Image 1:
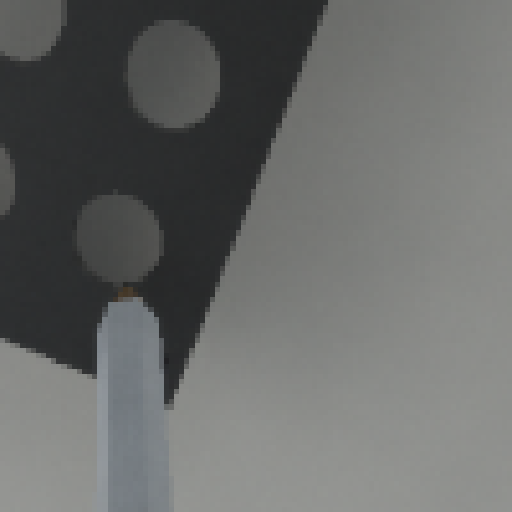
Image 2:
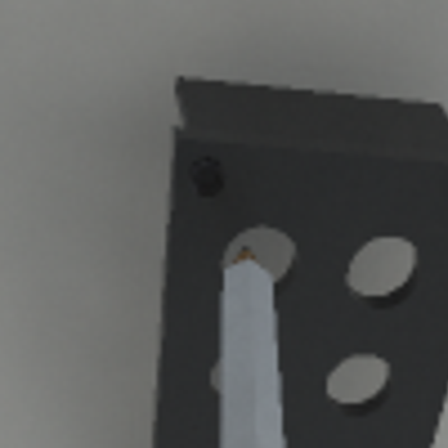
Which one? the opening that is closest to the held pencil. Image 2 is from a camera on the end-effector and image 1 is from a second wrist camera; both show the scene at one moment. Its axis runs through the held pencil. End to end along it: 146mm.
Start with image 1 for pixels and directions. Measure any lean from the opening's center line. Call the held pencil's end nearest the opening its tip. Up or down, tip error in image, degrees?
Up 7°

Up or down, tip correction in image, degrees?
Down 7°

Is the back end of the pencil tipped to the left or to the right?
right

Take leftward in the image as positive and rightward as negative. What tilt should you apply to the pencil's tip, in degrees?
-6°

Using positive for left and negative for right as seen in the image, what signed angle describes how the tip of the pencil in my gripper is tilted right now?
6°

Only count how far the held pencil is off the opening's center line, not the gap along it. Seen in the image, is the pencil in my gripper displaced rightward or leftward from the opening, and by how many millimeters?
Rightward, 1.8 mm

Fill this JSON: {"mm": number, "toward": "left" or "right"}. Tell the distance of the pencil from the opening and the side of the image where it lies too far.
{"mm": 1.8, "toward": "right"}

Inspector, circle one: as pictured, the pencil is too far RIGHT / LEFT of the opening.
Right

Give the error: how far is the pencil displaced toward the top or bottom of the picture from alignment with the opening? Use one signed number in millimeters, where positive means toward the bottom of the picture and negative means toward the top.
+5.3 mm

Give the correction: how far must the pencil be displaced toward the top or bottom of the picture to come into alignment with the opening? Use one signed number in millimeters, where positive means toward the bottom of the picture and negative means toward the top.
-5.3 mm
